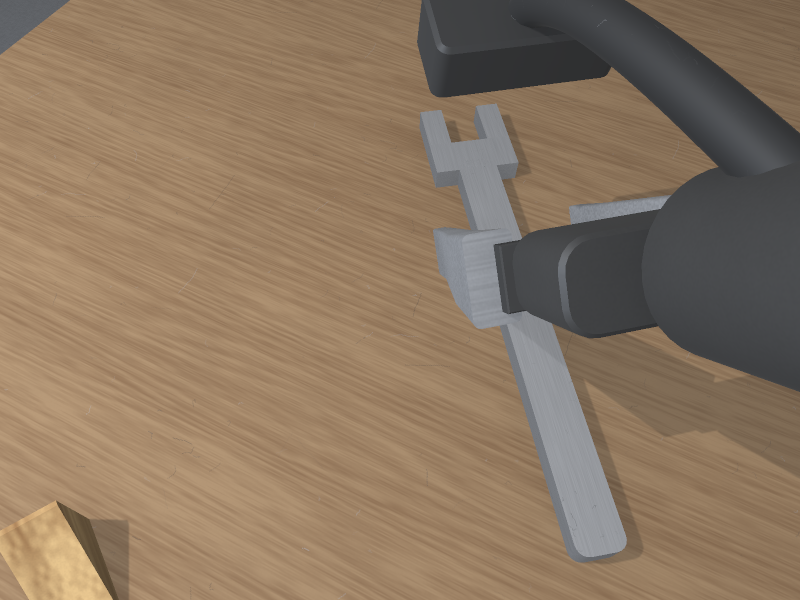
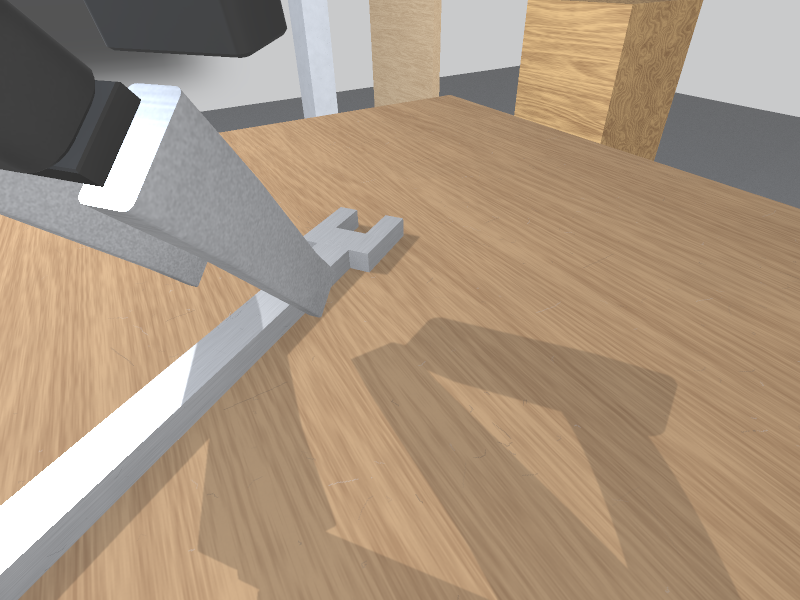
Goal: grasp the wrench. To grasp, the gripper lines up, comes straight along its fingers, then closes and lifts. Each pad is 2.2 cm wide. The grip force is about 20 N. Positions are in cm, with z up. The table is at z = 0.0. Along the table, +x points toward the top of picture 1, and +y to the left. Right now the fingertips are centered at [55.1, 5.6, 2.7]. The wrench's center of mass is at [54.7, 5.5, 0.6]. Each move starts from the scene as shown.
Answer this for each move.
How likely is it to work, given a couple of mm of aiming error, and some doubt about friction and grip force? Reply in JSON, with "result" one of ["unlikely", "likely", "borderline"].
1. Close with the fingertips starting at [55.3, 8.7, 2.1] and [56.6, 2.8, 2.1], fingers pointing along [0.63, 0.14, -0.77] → {"result": "unlikely"}
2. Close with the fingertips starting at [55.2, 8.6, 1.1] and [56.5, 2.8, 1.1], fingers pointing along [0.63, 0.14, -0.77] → {"result": "likely"}
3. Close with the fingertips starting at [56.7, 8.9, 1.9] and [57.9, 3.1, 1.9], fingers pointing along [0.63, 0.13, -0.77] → {"result": "borderline"}
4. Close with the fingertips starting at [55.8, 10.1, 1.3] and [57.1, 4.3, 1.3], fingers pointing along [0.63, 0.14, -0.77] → {"result": "likely"}
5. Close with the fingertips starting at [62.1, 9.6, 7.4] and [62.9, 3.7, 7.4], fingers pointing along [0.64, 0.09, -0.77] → {"result": "unlikely"}
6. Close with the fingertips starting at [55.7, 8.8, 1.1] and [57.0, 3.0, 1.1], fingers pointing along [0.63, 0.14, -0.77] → {"result": "likely"}
